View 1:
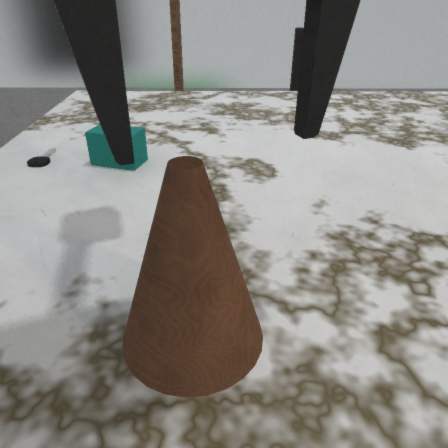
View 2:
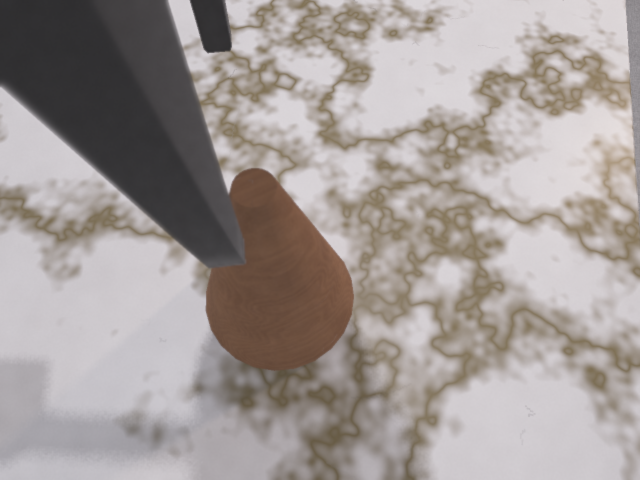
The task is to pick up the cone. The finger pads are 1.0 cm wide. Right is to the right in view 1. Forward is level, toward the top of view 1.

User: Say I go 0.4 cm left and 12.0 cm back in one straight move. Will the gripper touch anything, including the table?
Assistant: No
